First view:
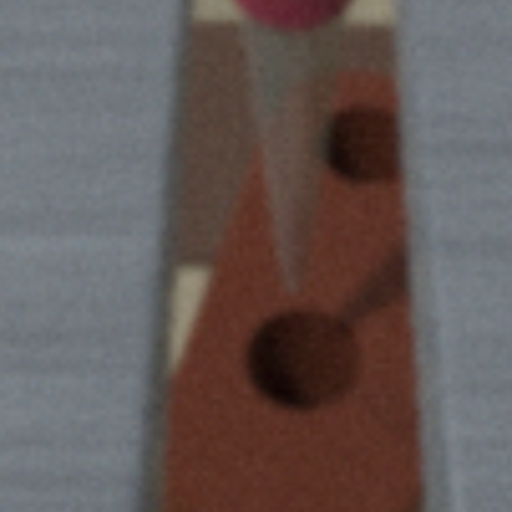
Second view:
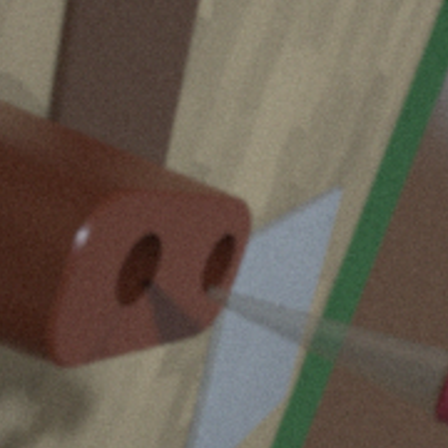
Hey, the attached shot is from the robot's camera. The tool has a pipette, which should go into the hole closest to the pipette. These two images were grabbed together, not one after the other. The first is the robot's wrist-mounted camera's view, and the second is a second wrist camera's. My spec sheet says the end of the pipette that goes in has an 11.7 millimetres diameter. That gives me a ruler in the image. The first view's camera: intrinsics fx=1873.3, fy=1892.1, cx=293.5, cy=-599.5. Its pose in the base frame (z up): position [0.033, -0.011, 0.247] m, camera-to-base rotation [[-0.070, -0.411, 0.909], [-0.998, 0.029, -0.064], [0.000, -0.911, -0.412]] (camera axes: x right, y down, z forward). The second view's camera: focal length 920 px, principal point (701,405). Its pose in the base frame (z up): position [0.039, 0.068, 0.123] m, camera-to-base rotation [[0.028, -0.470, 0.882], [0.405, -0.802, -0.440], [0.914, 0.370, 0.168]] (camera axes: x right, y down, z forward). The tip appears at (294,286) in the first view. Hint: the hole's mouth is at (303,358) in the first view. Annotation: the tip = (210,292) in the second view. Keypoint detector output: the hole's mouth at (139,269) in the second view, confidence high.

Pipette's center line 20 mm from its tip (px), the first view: (294,156)
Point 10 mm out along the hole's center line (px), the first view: (303,297)
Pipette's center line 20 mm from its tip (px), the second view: (321,335)
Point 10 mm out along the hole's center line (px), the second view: (196,292)
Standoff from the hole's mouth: 12.3 mm
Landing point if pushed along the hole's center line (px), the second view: (139,265)
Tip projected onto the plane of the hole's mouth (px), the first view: (294,361)

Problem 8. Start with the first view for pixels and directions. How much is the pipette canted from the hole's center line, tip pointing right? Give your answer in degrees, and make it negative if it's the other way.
0
